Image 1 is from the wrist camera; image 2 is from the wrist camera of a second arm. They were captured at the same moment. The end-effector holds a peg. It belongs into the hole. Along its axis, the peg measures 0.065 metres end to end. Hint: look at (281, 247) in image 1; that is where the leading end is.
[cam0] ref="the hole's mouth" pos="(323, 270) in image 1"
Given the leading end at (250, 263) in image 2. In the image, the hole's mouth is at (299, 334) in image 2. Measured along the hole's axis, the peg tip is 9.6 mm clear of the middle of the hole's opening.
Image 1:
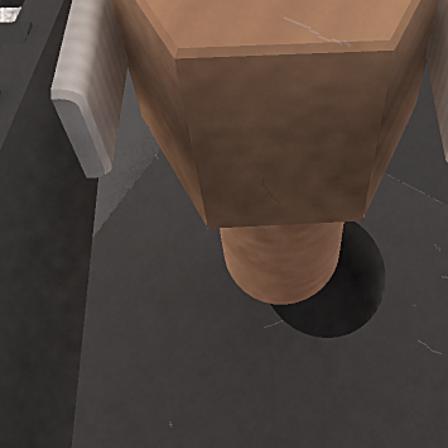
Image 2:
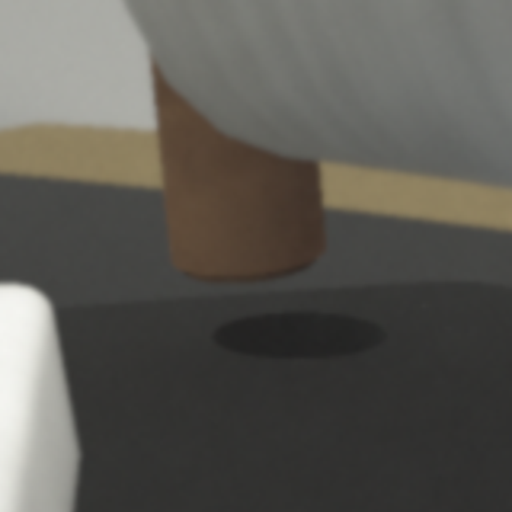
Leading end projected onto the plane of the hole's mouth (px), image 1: (276, 271)

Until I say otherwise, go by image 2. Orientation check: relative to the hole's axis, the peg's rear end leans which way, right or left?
Left

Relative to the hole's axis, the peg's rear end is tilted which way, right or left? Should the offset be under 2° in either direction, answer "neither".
Left
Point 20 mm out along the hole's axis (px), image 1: (343, 218)

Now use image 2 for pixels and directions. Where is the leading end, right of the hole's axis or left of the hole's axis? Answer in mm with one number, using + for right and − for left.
-5.5

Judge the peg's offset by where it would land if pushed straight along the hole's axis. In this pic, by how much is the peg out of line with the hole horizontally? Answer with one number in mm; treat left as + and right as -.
+5.5 mm
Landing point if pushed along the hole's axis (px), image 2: (251, 347)

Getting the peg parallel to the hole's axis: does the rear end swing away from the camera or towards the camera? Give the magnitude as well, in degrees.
Away, 3°

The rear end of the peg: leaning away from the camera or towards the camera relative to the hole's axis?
Towards
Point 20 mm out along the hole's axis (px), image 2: (298, 163)
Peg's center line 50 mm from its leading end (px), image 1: (279, 40)

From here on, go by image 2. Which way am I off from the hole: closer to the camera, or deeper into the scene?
Closer to the camera.

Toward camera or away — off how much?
5.4 mm toward the camera.
